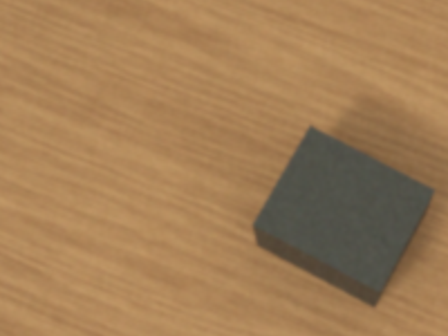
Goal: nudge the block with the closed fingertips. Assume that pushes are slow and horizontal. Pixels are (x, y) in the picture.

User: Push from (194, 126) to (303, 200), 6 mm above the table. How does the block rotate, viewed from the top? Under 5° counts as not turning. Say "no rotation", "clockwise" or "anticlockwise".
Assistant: no rotation
